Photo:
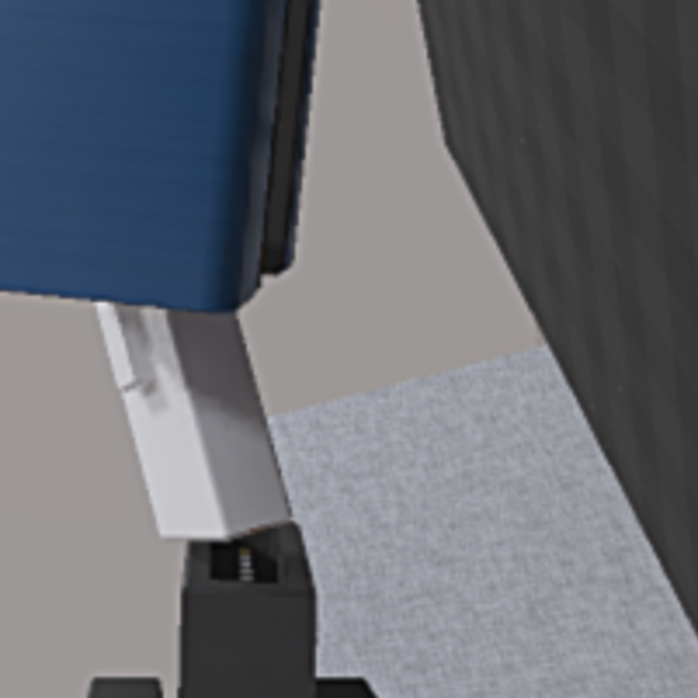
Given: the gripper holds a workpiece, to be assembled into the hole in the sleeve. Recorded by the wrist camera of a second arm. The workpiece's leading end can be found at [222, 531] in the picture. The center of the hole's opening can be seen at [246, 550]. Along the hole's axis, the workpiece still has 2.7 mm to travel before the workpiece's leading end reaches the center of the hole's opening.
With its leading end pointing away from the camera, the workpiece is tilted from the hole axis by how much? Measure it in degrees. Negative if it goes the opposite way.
-9
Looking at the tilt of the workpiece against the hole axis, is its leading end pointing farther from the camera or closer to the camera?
closer
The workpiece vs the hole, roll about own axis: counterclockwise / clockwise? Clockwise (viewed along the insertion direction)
counterclockwise
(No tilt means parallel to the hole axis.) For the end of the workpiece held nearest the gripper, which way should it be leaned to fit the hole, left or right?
right
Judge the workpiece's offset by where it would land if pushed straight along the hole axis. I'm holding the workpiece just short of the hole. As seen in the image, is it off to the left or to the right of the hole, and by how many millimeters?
To the left, 1.6 mm
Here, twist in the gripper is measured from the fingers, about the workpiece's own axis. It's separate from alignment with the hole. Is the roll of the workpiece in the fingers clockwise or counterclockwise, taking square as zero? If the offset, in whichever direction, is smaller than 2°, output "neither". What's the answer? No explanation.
counterclockwise
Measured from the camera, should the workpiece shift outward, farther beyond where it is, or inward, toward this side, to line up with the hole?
Outward
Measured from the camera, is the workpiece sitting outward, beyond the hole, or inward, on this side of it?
Inward
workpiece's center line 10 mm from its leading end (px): [182, 383]
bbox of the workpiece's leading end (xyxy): [160, 521, 296, 540]
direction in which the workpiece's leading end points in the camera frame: [0.25, 0.96, -0.10]
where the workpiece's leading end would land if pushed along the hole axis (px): [221, 573]
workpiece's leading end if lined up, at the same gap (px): [248, 511]
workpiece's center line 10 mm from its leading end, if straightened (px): [227, 378]
